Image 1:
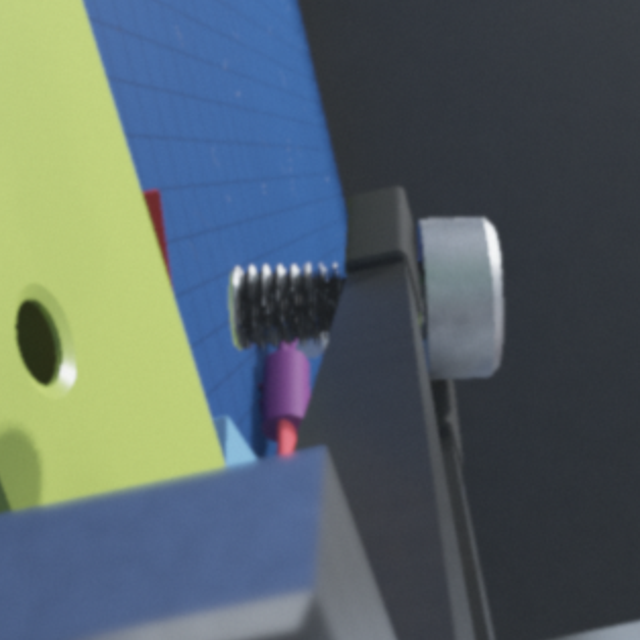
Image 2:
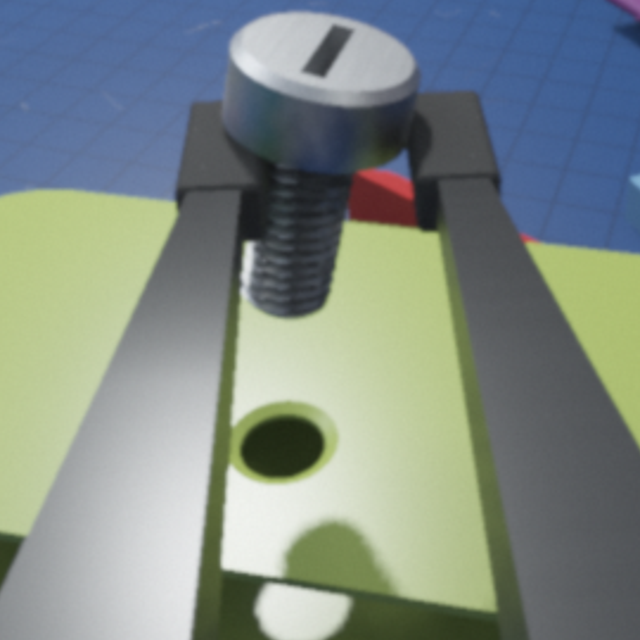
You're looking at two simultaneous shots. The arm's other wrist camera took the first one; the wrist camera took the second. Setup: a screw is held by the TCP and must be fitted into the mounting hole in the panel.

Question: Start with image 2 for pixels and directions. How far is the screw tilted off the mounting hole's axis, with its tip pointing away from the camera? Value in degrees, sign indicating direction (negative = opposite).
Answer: -1
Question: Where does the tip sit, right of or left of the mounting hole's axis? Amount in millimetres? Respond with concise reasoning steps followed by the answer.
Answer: Tip at [285, 293], mounting hole at [282, 441]
Gap along the axis ≈ 25.8 mm
Pushed straight in, it lands at [296, 432]
Its miss has a component of 14.7 px right
Scale that way ≈ 7.0 px/mm
Offset = 14.7 / 7.0 = 2.1 mm
So: Right, 2.1 mm
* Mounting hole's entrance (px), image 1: [46, 341]
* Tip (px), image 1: [235, 309]
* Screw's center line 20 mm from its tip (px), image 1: [380, 302]
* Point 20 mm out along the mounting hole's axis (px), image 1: [188, 311]
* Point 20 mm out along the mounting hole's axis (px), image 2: [273, 334]
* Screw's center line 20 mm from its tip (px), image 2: [308, 165]
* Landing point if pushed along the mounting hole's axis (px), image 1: [55, 347]
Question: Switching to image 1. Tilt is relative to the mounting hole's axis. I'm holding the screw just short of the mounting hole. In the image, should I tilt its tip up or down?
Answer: Down
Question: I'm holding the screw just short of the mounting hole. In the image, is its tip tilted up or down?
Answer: Up
